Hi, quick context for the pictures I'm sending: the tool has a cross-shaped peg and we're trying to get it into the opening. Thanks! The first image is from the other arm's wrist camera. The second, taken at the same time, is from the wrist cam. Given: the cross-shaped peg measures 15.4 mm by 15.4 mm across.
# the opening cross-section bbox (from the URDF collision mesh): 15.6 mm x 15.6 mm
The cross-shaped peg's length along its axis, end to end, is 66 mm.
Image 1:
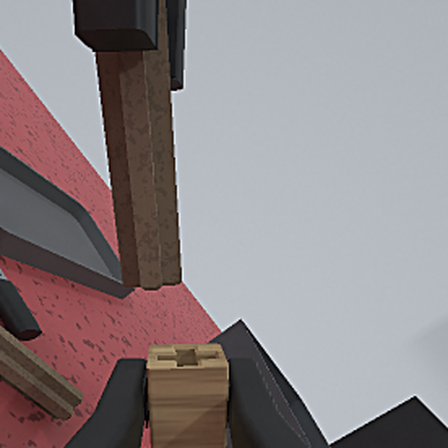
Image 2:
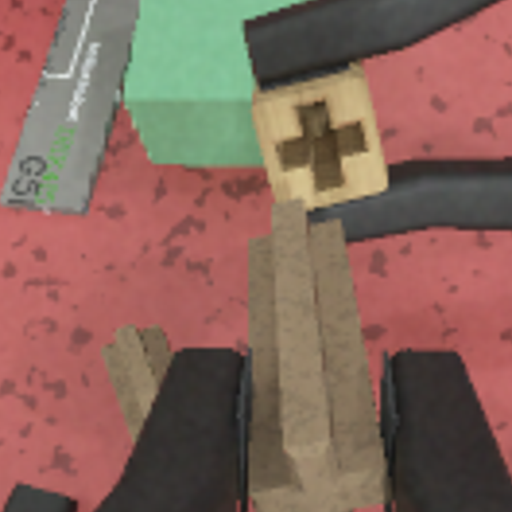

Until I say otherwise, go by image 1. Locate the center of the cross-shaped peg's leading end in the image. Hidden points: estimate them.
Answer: (153, 285)
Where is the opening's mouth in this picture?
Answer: (186, 355)
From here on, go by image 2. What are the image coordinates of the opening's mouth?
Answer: (321, 149)
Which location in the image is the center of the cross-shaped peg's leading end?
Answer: (297, 240)
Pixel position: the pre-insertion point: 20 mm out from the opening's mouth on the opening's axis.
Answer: (325, 189)
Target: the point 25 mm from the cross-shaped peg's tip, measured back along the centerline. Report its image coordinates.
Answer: (304, 316)
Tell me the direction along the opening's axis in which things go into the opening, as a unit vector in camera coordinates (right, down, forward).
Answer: [-0.02, -0.53, 0.85]
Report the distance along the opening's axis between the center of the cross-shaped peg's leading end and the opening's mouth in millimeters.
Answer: 17.3 mm
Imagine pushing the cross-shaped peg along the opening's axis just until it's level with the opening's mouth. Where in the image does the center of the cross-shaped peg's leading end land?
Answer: (296, 202)
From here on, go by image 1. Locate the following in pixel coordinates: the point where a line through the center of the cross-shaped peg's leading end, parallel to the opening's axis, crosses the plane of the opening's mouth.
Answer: (155, 348)
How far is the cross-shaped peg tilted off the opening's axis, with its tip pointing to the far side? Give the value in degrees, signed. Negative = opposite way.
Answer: 1
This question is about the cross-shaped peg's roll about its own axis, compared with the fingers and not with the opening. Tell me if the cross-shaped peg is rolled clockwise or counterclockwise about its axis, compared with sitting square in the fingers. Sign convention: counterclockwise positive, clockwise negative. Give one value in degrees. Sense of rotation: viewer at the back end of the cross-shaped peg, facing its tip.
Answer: 12
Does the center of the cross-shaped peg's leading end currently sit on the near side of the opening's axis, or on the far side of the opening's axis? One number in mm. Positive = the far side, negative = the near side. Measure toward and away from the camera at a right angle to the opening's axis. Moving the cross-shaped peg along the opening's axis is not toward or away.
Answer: 6.6
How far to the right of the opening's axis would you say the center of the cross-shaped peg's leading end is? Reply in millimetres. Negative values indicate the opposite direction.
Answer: -8.3
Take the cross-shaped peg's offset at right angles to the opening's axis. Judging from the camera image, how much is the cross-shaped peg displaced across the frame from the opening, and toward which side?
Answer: 8.3 mm toward the left
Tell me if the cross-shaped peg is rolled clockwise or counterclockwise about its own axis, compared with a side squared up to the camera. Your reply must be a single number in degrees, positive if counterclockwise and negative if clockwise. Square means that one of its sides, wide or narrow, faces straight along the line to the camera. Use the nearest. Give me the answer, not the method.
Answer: -4
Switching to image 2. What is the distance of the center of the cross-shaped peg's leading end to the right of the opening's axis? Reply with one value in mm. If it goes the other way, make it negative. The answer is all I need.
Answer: -4.9
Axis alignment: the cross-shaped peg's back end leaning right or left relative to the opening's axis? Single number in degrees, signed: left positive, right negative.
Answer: -2
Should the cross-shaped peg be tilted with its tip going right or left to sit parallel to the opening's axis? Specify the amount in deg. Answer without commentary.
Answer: 2 degrees right
